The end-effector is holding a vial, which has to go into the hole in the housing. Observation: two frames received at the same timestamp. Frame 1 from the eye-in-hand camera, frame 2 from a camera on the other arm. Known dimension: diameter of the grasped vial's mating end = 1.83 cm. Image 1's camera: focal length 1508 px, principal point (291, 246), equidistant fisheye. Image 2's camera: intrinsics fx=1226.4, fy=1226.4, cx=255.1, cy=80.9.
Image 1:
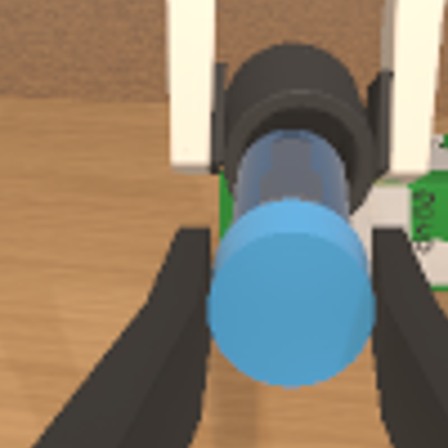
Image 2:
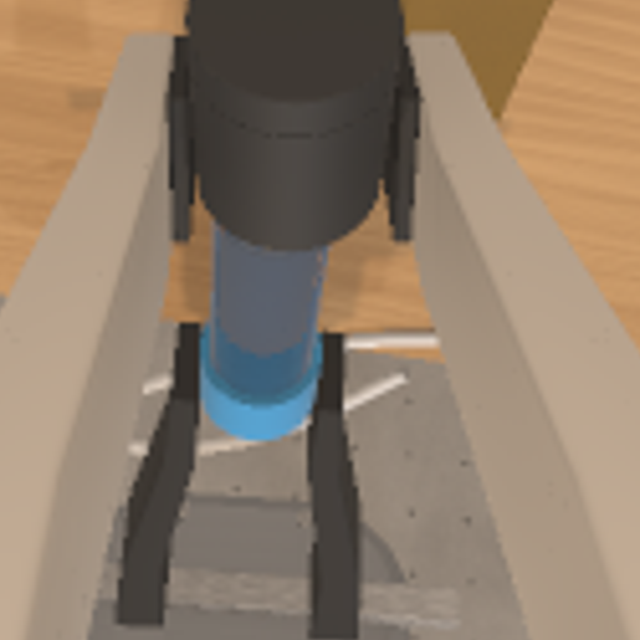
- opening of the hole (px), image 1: (300, 165)
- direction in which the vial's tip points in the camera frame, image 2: [0.04, -0.65, -0.76]
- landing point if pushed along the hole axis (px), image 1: (289, 164)
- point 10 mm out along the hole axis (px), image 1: (303, 184)
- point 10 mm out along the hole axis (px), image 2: (287, 209)
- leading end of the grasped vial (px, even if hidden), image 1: (291, 180)
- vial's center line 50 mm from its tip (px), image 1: (291, 285)
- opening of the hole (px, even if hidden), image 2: (288, 172)
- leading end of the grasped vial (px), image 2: (274, 203)
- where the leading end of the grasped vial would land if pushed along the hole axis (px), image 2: (275, 171)
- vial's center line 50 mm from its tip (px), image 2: (259, 361)

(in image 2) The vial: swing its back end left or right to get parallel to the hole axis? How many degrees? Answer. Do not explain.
right, 2°

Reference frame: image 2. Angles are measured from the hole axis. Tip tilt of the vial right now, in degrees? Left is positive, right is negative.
-2°

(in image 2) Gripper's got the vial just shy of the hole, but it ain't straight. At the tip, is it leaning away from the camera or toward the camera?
Away

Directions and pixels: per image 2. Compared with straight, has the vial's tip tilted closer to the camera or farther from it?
Farther from the camera.
